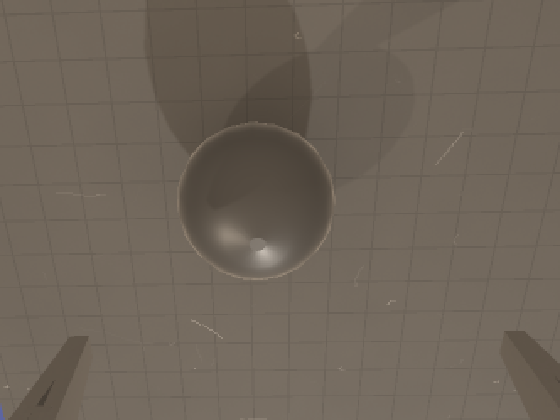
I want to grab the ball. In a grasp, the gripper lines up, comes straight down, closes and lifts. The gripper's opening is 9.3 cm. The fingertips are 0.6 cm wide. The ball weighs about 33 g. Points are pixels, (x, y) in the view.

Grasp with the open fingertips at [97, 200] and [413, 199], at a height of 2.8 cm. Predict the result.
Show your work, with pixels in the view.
Way in: clear.
The fingers overlap it by 1.9 cm from their tips.
Width at the pads: 4.5 cm
Once gripped, the pads press on it about 10° from head-on.
Weight: about 33 g
Center of mass: [255, 200], 0.2 cm horizontally from the middle of where it's gripped
The pads can hold that.
Answer: It's held firmly, and lifts cleanly.
